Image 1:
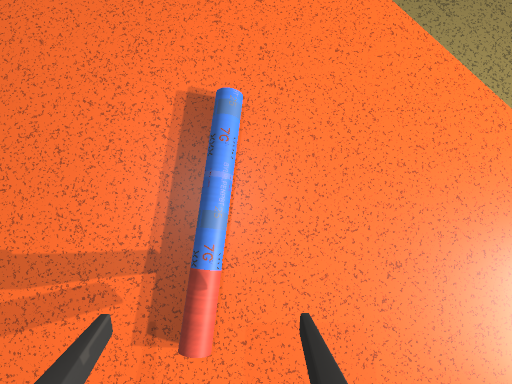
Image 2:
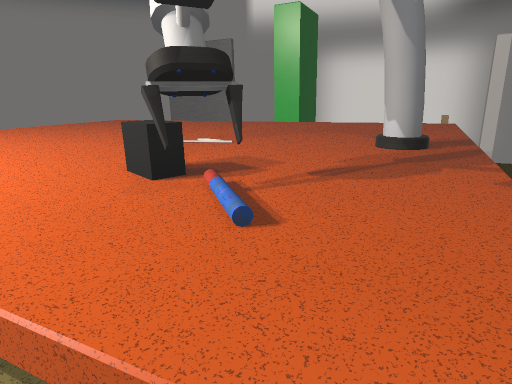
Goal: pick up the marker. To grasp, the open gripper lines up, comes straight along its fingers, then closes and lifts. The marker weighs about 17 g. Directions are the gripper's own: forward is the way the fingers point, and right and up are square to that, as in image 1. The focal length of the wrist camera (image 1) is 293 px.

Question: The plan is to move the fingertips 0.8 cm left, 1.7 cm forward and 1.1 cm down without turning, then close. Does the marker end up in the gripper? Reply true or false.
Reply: false
